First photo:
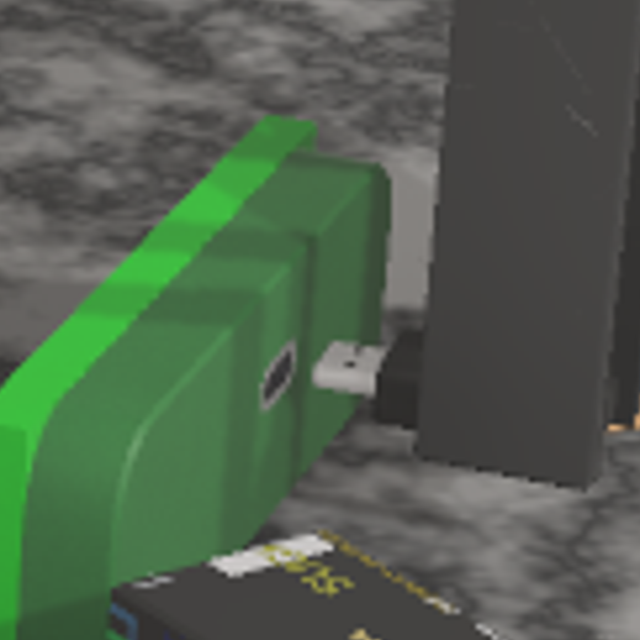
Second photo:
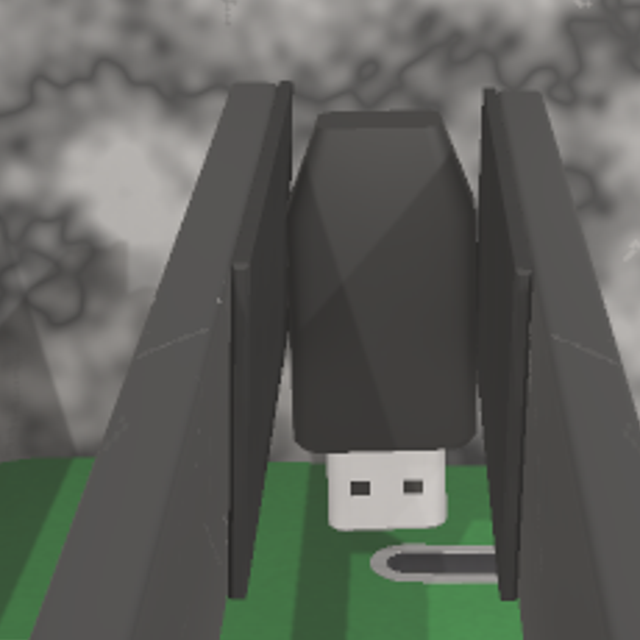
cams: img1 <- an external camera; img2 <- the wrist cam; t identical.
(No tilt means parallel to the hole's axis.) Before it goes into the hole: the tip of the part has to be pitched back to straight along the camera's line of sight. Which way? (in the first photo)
Away from the lens
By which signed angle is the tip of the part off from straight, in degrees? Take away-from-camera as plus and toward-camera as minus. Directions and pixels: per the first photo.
-2°
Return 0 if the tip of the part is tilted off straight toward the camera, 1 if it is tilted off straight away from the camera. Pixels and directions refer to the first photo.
0
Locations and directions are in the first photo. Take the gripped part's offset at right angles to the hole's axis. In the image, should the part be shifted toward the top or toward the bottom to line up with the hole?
Toward the bottom
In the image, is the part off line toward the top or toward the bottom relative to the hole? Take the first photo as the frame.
Toward the top
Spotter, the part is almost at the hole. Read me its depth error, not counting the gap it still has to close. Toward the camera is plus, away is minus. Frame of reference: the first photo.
-4.0 mm
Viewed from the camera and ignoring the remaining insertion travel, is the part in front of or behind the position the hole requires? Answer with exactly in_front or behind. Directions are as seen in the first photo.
behind
